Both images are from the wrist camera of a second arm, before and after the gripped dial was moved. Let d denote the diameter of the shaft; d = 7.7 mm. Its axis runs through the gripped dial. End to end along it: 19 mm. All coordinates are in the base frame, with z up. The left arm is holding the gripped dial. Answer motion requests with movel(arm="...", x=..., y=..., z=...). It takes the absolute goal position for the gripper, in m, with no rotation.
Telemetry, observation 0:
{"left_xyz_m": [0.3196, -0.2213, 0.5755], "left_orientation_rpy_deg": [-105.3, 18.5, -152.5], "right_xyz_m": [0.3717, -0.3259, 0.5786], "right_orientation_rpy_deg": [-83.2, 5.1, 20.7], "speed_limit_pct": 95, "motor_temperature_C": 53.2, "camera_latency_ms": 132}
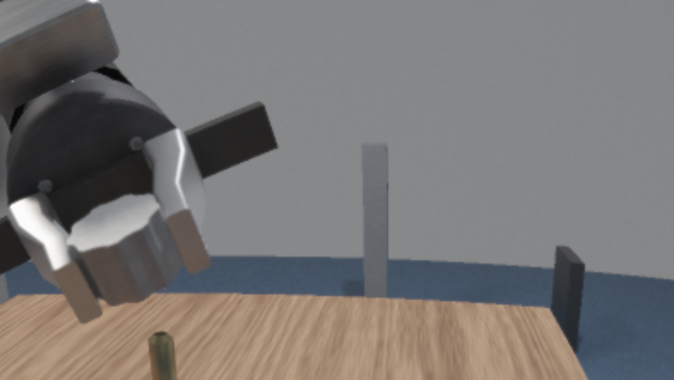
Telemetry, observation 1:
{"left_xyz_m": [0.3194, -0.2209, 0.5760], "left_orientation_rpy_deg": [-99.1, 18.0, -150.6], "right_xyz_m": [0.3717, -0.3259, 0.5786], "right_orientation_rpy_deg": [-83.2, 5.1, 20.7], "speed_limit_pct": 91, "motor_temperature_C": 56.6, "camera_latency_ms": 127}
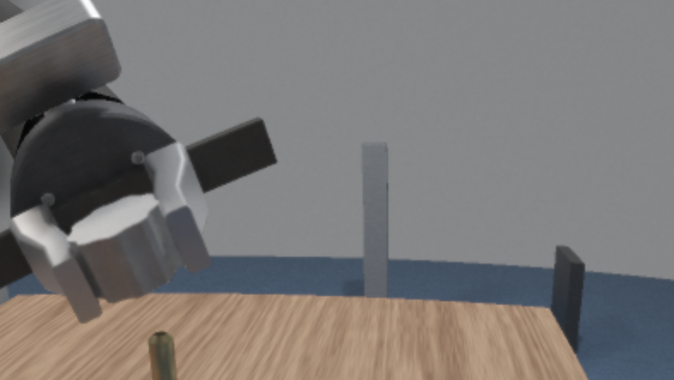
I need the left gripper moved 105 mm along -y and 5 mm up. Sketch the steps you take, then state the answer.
Now at [0.3194, -0.2209, 0.5760]
Move by [0.0000, -0.1050, 0.0050]
x: 0.3194 + 0.0000 = 0.3194
y: -0.2209 - 0.1050 = -0.3259
z: 0.5760 + 0.0050 = 0.5810
Answer: movel(arm="left", x=0.3194, y=-0.3259, z=0.5810)
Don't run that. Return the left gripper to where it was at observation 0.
movel(arm="left", x=0.3196, y=-0.2213, z=0.5755)
